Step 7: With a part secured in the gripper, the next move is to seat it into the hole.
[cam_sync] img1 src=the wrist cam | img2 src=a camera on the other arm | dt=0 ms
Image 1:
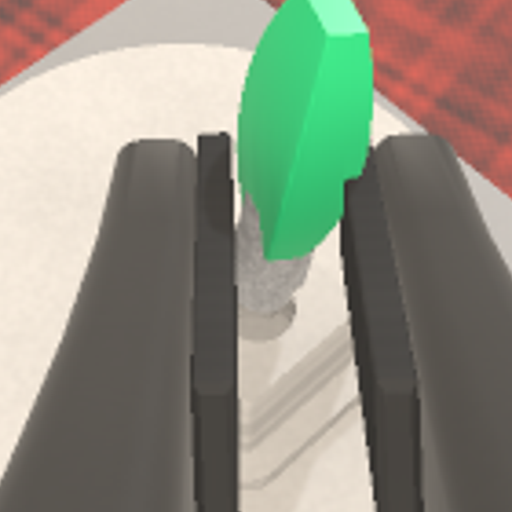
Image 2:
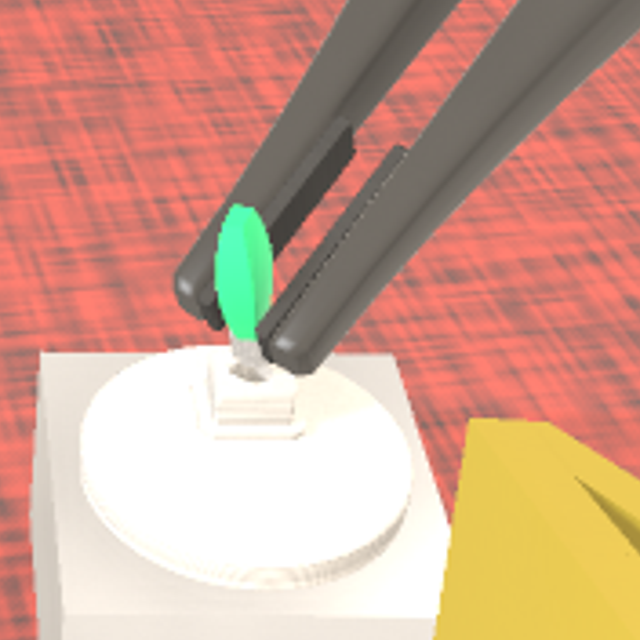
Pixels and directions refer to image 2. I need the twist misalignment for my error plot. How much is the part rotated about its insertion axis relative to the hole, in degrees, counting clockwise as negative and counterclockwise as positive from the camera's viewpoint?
-25°

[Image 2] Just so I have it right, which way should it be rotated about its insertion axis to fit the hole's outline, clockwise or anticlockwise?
Anticlockwise

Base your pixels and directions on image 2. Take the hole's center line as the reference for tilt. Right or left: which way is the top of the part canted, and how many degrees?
Left, 12 degrees

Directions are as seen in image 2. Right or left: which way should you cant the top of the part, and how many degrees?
Right, 12 degrees

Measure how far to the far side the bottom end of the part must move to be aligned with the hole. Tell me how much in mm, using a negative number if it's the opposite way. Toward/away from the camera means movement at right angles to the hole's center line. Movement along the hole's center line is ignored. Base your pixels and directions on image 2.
0.0
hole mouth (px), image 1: x=256, y=306
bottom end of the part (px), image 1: x=258, y=285
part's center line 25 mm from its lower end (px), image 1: x=332, y=14
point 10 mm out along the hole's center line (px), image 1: x=261, y=217
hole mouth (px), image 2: x=253, y=370
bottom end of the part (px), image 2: x=255, y=357
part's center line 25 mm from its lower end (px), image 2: x=238, y=219
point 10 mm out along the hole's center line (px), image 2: x=261, y=317
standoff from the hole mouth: 2.5 mm
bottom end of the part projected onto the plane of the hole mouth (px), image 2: x=253, y=370
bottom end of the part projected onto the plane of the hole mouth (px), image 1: x=256, y=306
